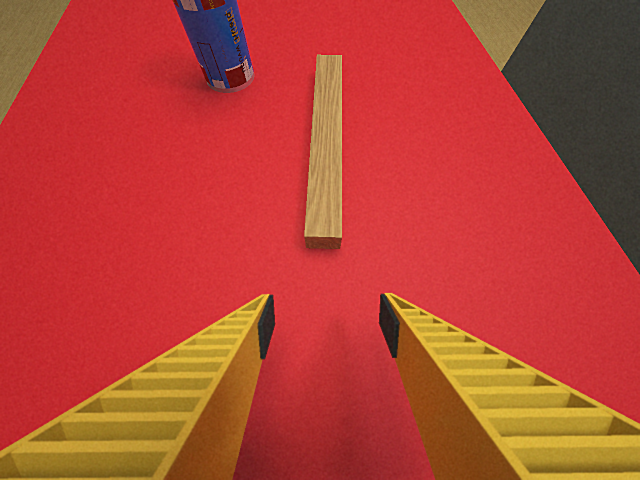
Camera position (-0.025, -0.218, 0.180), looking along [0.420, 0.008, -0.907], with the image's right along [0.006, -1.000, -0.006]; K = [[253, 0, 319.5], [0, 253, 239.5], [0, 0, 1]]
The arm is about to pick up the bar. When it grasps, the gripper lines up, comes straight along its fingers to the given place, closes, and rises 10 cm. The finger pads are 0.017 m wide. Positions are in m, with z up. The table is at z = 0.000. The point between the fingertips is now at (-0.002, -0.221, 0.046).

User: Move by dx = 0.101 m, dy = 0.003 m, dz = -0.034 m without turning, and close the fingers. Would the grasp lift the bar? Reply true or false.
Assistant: true

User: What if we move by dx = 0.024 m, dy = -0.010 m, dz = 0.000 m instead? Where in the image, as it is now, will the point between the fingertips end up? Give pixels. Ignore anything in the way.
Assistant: (345, 264)

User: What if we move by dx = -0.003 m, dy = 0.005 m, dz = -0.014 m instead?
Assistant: (317, 319)

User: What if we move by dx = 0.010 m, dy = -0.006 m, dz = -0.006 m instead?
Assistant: (336, 291)

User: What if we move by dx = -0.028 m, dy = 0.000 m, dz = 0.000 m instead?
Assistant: (326, 369)

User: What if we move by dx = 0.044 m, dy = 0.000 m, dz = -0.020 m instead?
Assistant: (325, 246)

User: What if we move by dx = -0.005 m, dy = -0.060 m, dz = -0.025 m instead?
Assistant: (427, 324)

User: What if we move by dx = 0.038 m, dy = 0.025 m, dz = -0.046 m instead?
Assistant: (292, 266)
